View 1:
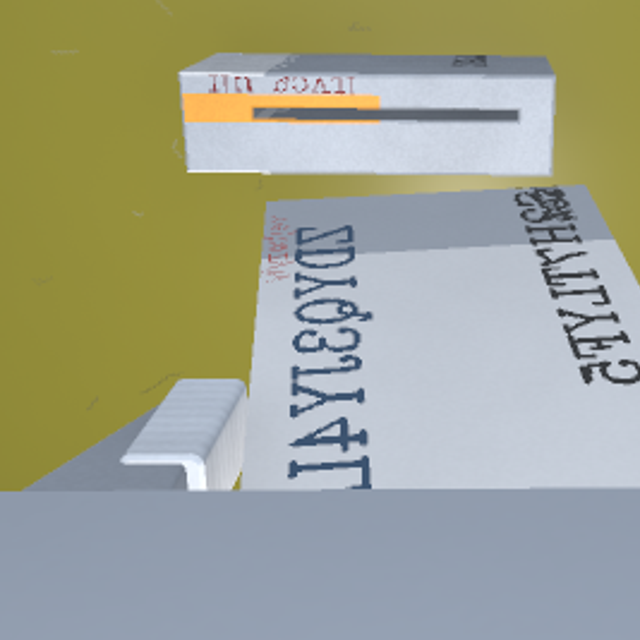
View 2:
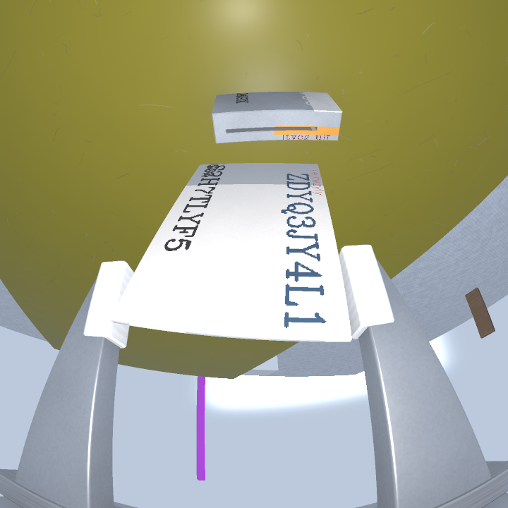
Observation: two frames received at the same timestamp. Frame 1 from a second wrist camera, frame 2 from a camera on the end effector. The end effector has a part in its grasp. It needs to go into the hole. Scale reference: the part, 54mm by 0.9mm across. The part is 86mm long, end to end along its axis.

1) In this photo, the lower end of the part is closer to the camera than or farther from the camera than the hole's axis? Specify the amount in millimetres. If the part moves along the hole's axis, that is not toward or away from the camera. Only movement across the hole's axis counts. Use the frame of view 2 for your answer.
7 mm closer
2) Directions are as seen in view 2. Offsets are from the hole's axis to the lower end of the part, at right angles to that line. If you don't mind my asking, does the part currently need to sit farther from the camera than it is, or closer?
farther
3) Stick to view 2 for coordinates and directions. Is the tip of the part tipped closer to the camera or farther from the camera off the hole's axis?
farther
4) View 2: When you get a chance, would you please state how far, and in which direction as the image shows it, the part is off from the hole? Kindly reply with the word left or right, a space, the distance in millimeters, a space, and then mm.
left 10 mm
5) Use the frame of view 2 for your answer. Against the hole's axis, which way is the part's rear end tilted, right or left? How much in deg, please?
6 deg left
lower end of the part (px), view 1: [428, 194]
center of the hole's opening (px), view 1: [385, 114]
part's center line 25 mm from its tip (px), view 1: [443, 262]
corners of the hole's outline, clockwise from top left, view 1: [252, 107], [518, 110], [518, 121], [253, 119]
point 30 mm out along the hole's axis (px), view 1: [371, 141]
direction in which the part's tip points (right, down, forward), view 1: [-0.12, -0.52, 0.85]
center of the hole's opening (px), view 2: [272, 129]
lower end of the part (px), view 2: [257, 163]
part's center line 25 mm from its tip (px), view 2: [251, 189]
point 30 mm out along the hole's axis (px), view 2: [277, 154]
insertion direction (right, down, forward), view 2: [-0.04, -0.79, 0.61]
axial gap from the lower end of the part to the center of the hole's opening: 47 mm
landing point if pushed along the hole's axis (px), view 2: [253, 121]
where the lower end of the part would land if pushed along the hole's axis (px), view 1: [438, 142]
